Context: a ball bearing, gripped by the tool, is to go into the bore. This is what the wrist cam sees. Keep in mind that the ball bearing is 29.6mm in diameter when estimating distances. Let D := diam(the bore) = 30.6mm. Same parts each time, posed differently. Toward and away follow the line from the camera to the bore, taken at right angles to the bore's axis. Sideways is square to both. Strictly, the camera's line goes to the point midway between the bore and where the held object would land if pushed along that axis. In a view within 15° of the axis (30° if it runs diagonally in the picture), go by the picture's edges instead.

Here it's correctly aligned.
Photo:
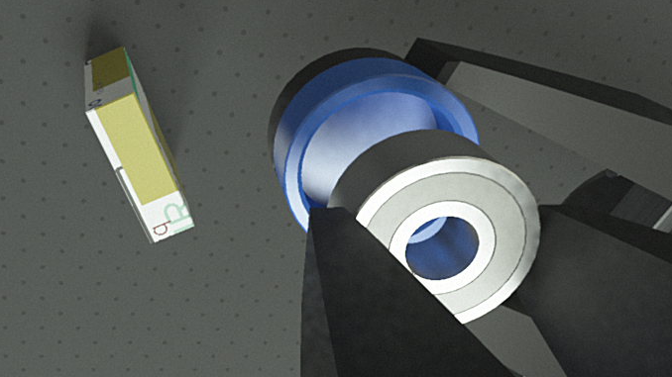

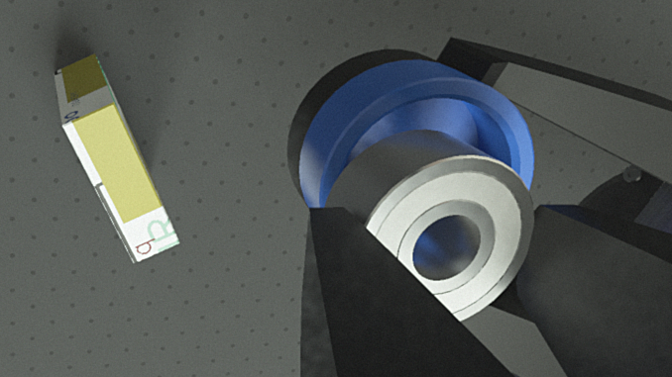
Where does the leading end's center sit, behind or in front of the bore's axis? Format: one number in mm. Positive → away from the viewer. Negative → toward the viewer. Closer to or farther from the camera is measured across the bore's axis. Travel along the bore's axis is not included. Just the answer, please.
-1.9
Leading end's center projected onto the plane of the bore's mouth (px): (394,203)
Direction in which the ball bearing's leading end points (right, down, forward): [-0.20, -0.41, 0.89]

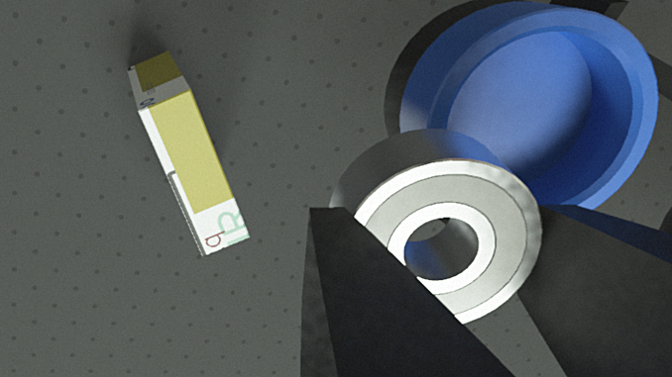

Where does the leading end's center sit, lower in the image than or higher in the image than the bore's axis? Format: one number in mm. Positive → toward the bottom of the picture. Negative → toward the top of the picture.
13.7
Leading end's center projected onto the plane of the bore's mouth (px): (411,205)
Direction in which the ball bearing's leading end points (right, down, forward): [0.05, -0.45, 0.89]

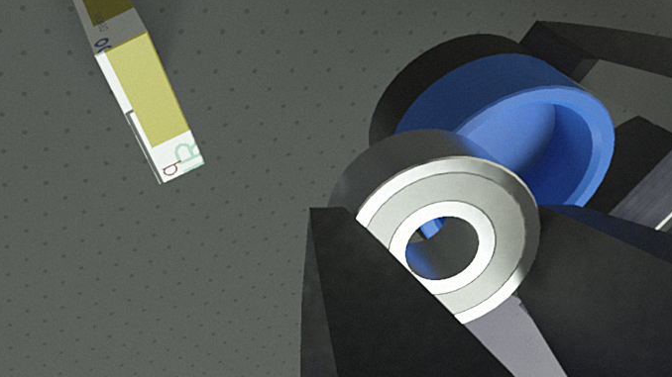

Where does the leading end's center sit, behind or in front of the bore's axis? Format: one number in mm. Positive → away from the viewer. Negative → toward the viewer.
-19.0
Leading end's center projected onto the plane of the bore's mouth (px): (390,180)
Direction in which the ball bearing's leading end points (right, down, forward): [-0.01, -0.43, 0.90]

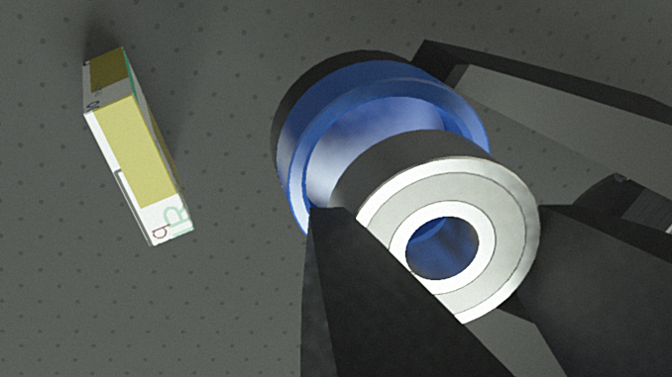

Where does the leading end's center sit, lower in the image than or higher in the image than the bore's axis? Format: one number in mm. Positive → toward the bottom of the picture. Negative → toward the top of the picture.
0.4
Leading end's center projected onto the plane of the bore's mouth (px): (388,179)
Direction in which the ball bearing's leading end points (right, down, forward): [-0.01, -0.43, 0.90]

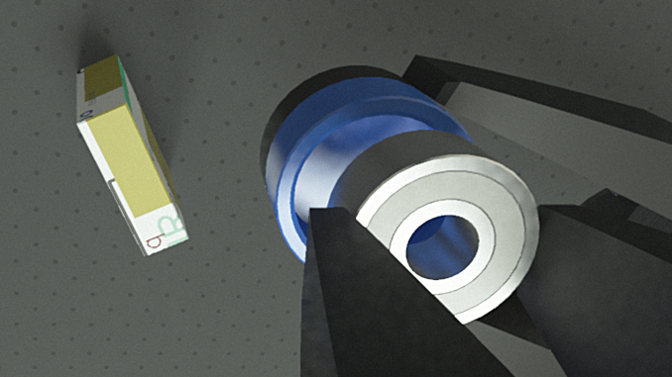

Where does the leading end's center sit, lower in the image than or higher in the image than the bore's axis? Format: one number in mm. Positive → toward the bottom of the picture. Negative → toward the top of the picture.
-1.8
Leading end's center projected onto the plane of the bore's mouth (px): (392,187)
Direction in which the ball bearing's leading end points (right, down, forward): [-0.02, -0.40, 0.91]

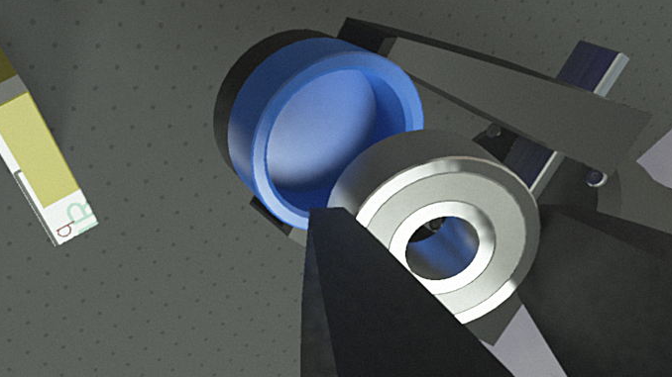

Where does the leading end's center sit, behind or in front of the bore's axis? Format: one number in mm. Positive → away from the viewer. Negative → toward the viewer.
1.6
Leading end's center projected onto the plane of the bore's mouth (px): (339,158)
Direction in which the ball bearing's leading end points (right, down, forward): [-0.01, -0.43, 0.90]

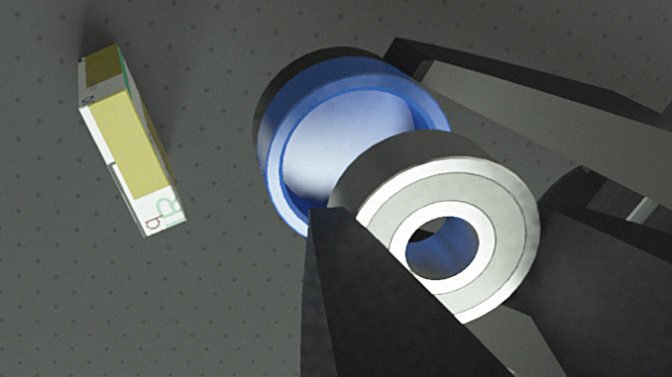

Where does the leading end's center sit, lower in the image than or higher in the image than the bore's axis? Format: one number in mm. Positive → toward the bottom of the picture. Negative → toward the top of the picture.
-1.3
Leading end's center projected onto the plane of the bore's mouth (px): (373,159)
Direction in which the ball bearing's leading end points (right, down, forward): [-0.01, -0.43, 0.90]
